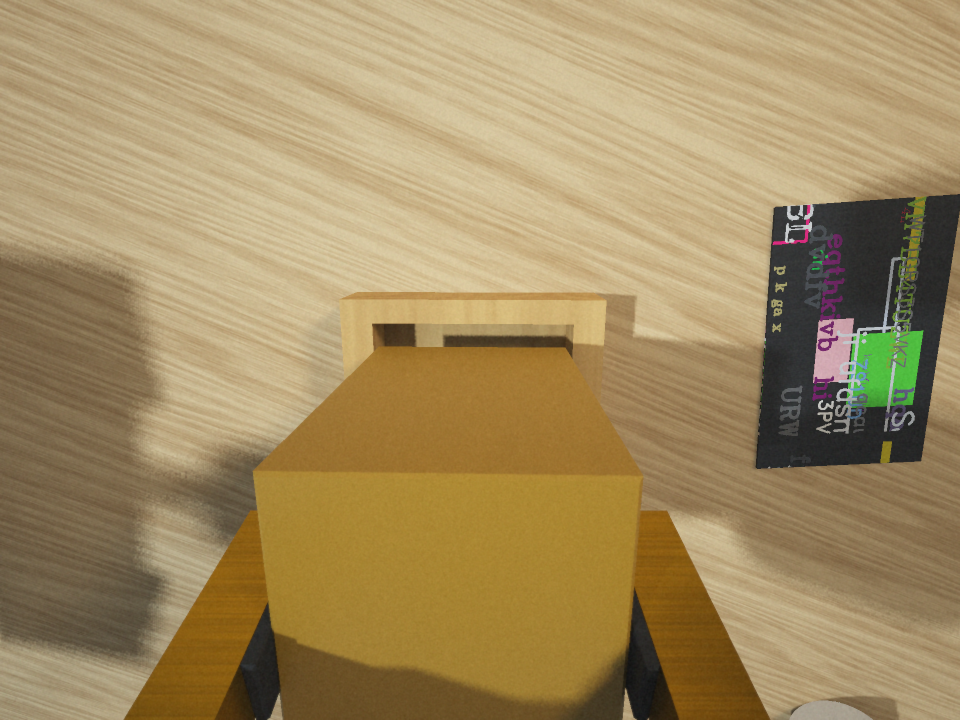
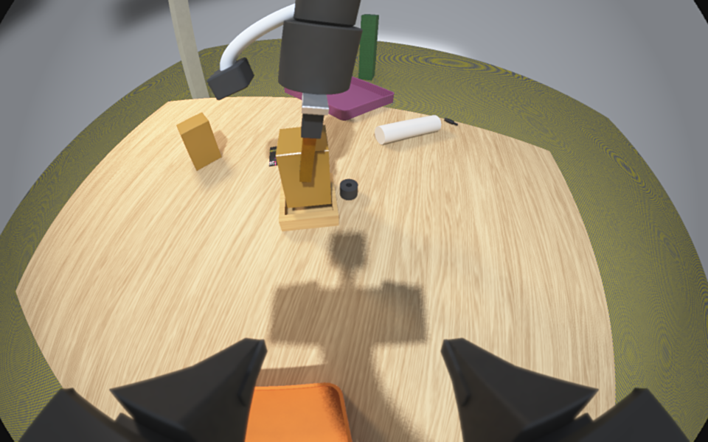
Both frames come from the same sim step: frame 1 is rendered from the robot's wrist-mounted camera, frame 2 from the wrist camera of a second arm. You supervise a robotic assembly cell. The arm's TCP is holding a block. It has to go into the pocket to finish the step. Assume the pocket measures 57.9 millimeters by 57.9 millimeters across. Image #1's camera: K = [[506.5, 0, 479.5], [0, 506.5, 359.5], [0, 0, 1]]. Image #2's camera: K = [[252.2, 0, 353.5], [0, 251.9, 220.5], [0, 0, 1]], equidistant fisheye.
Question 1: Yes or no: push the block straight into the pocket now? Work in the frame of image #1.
Yes. It's lined up and straight, so guide it straight in.
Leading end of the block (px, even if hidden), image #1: (472, 433)
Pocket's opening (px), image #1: (472, 419)
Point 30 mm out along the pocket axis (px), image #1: (467, 462)
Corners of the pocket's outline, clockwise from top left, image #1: (372, 323), (573, 324), (565, 507), (381, 504)
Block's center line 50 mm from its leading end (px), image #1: (460, 533)
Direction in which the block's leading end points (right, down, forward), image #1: [0.03, -0.24, 0.97]
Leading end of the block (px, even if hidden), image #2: (308, 190)
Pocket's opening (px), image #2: (307, 195)
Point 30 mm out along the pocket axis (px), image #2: (305, 177)
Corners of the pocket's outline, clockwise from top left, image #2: (285, 181), (329, 177), (333, 210), (284, 215)
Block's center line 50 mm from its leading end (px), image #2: (304, 158)
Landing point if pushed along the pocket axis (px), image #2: (309, 194)
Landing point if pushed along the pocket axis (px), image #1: (473, 424)
